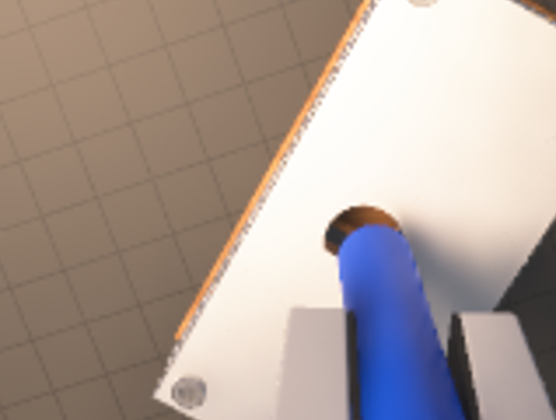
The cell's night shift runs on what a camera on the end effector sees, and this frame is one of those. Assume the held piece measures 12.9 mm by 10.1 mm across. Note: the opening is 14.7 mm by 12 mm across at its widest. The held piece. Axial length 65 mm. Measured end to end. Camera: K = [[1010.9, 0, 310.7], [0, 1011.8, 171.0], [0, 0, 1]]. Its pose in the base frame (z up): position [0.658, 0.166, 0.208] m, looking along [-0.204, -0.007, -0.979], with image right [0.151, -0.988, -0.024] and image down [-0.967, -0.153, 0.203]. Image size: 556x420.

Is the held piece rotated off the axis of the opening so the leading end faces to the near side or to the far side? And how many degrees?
Near side, 3 degrees

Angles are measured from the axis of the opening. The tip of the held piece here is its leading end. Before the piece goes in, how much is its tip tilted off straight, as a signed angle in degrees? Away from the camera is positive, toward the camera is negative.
-3°

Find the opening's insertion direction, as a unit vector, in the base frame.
[0.07, -0.03, -1.00]

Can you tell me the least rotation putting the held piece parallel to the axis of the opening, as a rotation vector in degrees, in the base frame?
[-6, 2, 0]

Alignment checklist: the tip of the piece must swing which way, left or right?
right

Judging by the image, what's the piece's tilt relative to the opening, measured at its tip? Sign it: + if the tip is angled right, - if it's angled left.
-5°

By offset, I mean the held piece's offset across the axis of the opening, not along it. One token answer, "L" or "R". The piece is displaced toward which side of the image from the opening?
R

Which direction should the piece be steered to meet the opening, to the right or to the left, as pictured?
It should be steered to the left.

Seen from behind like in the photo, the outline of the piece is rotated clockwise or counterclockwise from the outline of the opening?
counterclockwise

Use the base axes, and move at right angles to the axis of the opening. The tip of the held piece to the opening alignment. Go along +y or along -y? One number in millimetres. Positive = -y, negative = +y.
-2.0
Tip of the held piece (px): (374, 259)
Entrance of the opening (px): (363, 244)
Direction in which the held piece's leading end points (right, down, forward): [-0.03, -0.31, 0.95]
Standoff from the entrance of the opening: 8.9 mm
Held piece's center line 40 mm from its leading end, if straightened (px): (374, 364)
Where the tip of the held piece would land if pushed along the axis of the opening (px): (375, 242)
